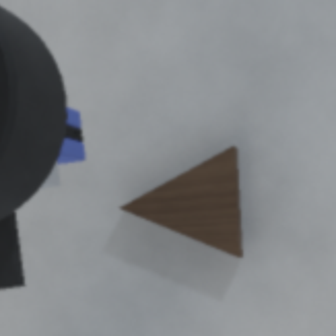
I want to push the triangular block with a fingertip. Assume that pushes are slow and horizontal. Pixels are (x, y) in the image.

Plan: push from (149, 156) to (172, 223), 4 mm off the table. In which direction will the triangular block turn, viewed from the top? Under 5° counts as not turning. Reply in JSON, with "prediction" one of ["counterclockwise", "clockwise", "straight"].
{"prediction": "counterclockwise"}
